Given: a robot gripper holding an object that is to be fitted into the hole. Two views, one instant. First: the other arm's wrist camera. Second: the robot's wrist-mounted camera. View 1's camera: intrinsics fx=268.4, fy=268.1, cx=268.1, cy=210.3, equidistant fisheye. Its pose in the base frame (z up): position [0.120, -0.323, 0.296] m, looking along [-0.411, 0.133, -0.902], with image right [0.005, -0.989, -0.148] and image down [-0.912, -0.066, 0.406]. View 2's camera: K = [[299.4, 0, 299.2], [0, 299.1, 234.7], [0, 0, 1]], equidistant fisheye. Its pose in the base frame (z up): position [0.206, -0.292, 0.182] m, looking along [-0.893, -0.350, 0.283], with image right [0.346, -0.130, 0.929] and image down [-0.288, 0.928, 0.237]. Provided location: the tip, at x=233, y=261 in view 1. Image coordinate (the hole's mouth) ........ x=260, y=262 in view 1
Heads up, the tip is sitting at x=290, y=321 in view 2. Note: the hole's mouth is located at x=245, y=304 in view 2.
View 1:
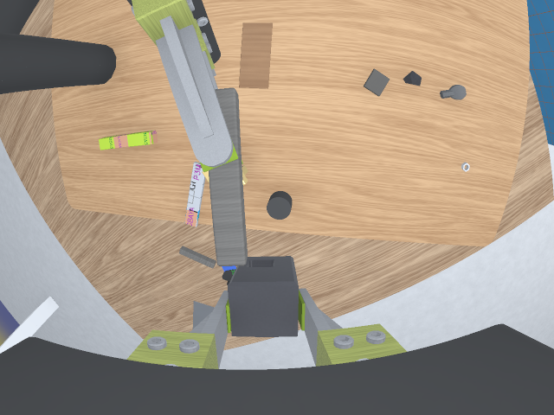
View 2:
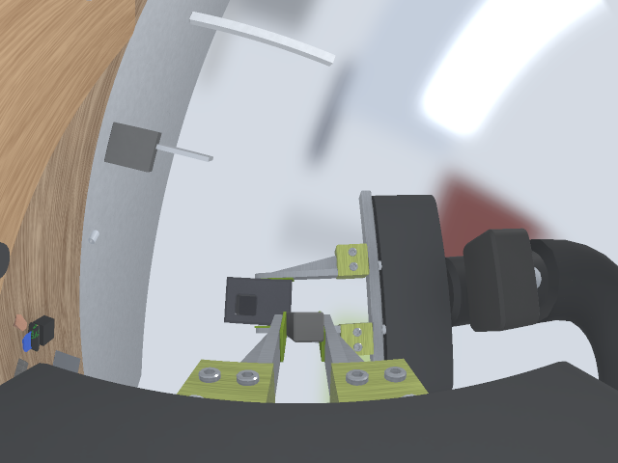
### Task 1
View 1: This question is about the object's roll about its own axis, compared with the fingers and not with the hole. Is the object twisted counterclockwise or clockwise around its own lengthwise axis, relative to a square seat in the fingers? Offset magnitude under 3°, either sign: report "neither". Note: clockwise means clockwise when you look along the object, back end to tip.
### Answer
neither

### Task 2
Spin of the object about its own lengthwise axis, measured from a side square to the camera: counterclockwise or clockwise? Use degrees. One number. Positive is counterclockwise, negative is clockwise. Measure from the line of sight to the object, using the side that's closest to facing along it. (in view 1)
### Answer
-9

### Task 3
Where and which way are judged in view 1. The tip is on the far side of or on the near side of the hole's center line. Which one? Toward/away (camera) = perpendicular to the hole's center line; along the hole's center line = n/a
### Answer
near side

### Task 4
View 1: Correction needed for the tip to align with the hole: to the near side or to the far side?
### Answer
far side

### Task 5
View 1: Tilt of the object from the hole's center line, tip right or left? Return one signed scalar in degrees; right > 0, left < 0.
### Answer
2

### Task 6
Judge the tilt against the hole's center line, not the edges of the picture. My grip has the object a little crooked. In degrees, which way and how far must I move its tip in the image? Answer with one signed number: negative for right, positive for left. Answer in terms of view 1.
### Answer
2°

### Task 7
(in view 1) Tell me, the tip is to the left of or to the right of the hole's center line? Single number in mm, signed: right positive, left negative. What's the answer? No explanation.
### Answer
-10.0

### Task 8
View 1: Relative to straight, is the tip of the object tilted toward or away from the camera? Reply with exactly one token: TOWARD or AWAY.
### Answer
AWAY

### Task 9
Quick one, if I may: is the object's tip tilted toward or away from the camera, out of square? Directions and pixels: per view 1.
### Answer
Away
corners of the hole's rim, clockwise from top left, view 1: x=249, y=259, x=273, y=259, x=272, y=266, x=246, y=266
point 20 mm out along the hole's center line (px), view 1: x=258, y=215
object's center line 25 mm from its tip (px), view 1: x=226, y=185
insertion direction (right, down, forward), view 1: [0.03, 0.99, 0.11]
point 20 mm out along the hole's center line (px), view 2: x=239, y=302
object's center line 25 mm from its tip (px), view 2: x=296, y=323
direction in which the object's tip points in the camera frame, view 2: [-0.13, 0.25, 0.96]
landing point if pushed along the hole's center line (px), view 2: x=290, y=321
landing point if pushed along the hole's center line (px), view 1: x=234, y=282
